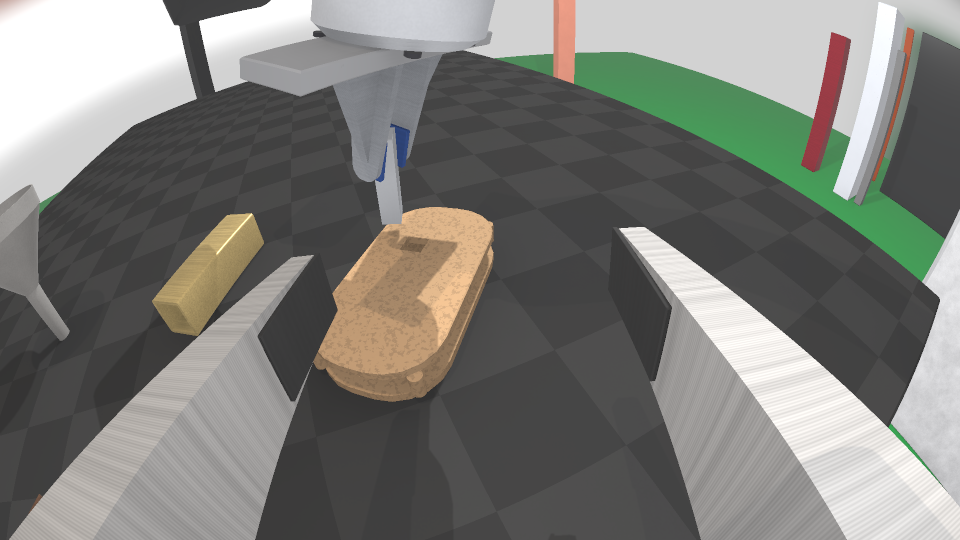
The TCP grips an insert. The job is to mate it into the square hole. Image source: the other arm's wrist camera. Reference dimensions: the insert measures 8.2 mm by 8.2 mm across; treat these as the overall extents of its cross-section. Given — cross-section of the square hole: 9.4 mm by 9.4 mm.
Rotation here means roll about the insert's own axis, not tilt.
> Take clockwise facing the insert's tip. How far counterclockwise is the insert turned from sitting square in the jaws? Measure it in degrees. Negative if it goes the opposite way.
-29

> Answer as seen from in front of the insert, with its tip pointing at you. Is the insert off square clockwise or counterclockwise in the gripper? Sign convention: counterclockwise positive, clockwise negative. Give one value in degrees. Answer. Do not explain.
-29

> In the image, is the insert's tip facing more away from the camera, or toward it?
Away

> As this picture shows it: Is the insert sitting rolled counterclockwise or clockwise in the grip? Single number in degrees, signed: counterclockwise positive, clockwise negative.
29
